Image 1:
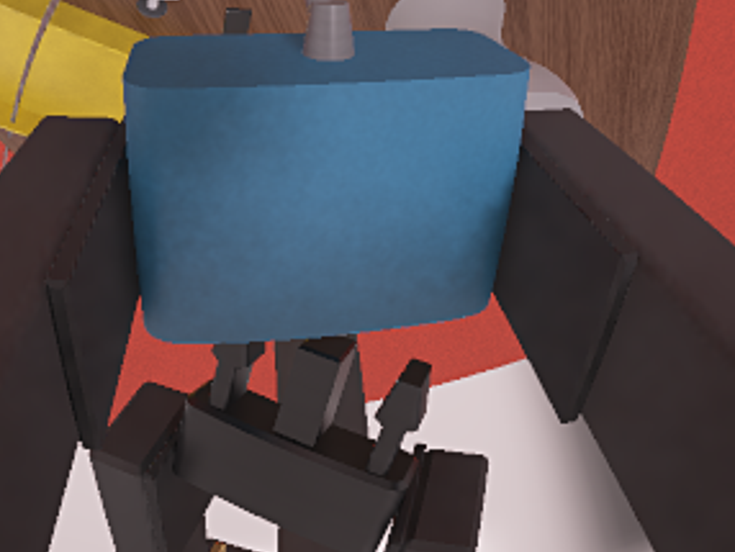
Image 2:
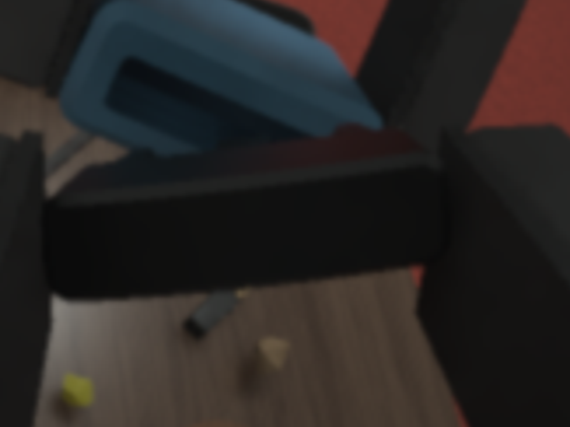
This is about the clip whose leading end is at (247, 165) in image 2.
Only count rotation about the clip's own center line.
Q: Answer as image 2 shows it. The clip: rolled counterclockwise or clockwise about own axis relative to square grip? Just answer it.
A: Counterclockwise

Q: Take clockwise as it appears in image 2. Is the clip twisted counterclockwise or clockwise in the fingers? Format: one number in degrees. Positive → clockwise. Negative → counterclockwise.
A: -7.2

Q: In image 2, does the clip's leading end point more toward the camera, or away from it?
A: Away

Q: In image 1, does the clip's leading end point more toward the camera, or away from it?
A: Toward

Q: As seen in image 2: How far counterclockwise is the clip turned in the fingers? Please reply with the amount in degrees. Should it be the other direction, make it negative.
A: 7.2
